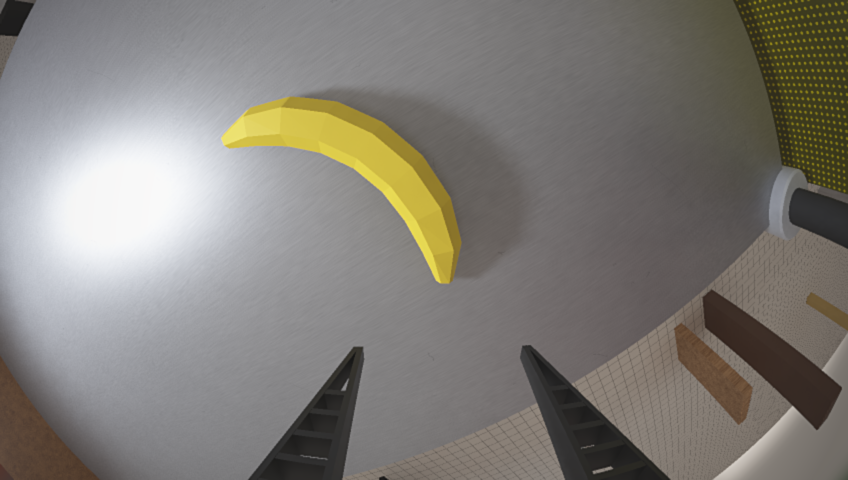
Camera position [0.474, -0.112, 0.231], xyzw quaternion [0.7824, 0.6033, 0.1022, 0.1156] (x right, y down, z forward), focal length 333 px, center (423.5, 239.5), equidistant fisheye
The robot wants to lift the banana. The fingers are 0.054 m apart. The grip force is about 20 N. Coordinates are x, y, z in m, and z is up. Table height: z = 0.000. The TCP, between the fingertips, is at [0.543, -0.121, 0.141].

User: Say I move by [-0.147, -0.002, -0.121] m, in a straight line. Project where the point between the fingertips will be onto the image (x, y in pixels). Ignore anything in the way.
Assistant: [369, 28]

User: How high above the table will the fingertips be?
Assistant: 0.020 m

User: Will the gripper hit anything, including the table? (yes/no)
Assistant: no

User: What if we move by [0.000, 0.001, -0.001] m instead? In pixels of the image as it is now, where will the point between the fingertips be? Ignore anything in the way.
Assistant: [448, 351]

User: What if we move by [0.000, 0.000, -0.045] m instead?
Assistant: [436, 294]
